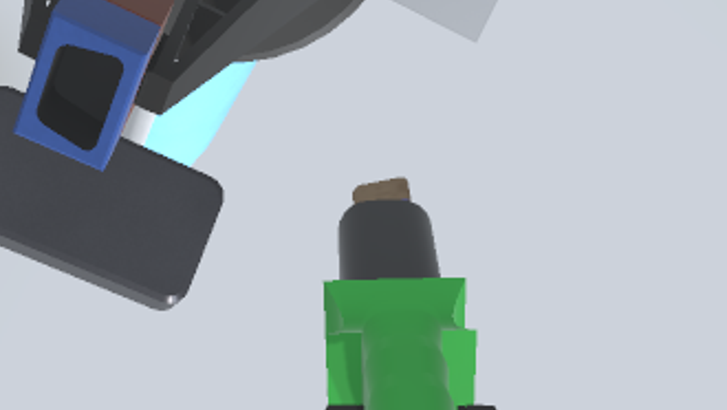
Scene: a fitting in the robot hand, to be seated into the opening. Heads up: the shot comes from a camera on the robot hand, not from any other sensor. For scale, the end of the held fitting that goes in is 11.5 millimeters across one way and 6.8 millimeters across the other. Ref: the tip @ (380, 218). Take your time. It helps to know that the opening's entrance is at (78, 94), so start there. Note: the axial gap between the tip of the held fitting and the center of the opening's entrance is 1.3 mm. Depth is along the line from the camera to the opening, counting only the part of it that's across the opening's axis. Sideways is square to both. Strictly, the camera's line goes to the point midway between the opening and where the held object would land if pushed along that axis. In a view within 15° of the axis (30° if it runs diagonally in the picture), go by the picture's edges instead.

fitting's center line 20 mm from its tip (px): (390, 301)
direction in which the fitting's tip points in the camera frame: [-0.11, -0.62, 0.78]
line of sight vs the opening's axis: 23°
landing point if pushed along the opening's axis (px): (380, 214)
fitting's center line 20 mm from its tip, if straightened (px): (377, 293)
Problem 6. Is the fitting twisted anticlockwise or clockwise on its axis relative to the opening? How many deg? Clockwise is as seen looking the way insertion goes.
anticlockwise, 25°
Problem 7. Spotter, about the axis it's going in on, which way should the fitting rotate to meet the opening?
Clockwise
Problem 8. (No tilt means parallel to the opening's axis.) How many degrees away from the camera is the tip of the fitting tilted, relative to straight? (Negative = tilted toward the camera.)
-2°
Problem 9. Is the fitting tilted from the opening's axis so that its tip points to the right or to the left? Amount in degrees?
left, 5°
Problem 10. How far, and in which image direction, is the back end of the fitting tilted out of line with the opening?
5° to the right
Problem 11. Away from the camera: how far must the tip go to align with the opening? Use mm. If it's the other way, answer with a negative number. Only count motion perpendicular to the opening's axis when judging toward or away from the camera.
-2.5
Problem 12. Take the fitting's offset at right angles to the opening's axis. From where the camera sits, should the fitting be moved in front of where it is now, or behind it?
in front
